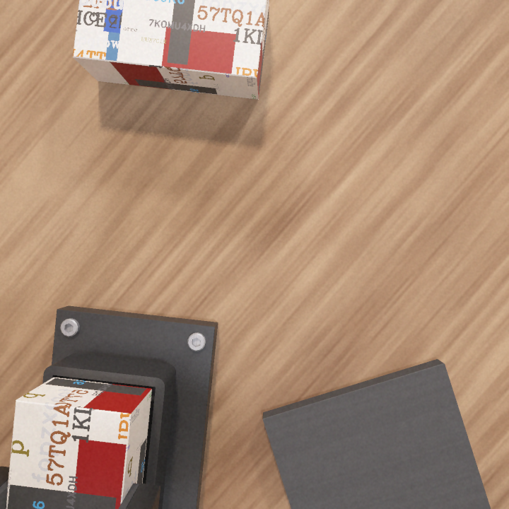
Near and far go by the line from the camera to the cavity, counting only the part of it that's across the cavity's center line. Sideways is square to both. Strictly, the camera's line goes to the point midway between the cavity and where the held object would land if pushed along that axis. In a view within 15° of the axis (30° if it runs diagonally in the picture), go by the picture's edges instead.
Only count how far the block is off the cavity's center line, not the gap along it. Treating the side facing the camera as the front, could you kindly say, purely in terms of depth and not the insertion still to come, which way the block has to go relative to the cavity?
Toward the back
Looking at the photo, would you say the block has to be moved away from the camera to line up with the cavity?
Yes
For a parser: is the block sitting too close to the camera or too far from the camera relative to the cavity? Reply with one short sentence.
It is too close to the camera.
